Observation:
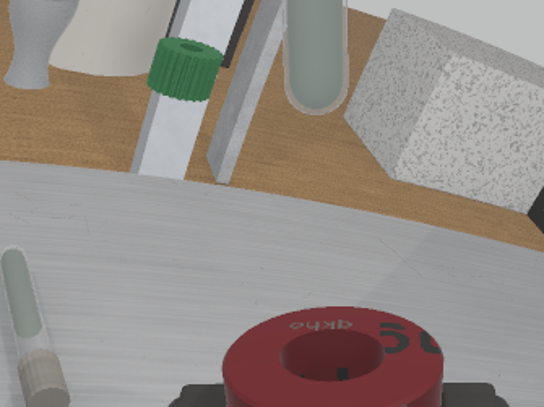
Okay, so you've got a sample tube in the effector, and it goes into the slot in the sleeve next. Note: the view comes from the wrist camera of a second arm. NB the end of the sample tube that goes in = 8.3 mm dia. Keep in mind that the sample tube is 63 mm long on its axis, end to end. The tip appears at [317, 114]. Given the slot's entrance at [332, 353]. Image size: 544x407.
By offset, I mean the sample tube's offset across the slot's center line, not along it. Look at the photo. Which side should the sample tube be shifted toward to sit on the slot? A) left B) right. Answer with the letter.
B
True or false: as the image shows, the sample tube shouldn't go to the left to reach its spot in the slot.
True
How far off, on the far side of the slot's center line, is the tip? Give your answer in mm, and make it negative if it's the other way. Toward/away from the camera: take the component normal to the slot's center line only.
31.6
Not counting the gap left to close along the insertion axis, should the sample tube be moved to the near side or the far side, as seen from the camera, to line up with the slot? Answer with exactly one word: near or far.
near
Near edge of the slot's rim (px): [333, 381]
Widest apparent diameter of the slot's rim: 105 px
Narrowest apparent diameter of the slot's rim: 52 px
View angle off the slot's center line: 60.2°
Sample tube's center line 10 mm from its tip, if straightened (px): [315, 42]
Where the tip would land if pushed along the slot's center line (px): [321, 245]
